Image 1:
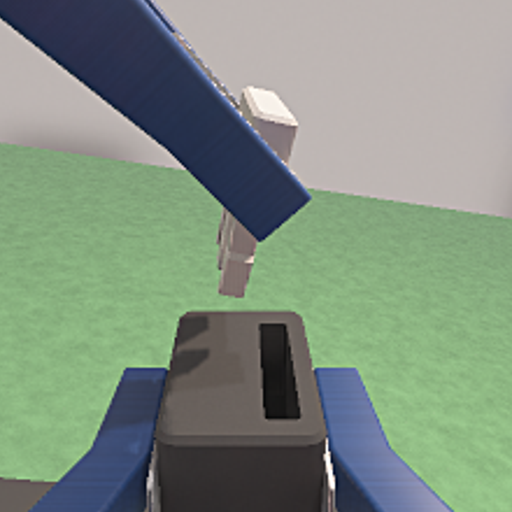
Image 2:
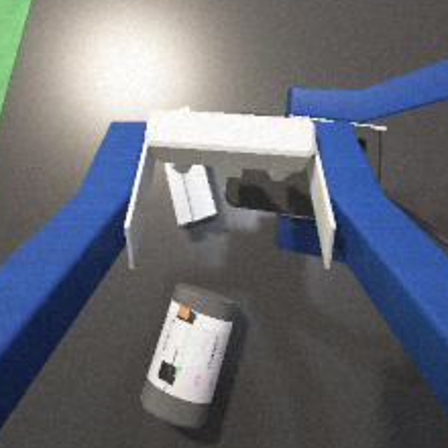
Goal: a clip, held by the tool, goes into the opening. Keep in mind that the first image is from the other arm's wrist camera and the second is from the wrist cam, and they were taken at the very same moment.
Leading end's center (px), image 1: [228, 266]
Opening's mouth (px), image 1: [277, 364]
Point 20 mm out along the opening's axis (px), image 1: [279, 275]
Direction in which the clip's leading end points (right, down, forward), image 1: [-0.22, 0.90, 0.38]
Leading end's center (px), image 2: [230, 167]
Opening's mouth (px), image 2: [310, 143]
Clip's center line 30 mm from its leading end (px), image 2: [230, 141]
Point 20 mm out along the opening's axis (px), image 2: [317, 140]
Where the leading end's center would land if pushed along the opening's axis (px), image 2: [232, 167]
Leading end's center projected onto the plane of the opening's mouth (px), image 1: [228, 310]

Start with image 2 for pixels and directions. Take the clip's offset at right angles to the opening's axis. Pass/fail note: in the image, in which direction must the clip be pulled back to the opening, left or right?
Right

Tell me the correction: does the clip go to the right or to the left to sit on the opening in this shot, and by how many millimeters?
To the right, 25 millimeters

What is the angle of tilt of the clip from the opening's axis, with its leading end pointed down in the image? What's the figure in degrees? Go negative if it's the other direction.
13

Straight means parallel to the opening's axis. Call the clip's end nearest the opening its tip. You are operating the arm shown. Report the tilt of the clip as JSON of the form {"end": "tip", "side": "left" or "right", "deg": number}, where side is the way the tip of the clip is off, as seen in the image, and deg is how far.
{"end": "tip", "side": "left", "deg": 3}

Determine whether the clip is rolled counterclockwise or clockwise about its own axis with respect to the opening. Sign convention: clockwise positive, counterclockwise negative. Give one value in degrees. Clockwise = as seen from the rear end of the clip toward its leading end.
-3

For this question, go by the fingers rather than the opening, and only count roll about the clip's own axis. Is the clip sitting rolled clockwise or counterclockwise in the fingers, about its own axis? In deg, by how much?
Clockwise, 4°

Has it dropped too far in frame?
Yes

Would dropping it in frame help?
No

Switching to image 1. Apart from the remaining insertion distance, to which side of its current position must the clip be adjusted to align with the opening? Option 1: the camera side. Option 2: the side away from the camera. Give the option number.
1
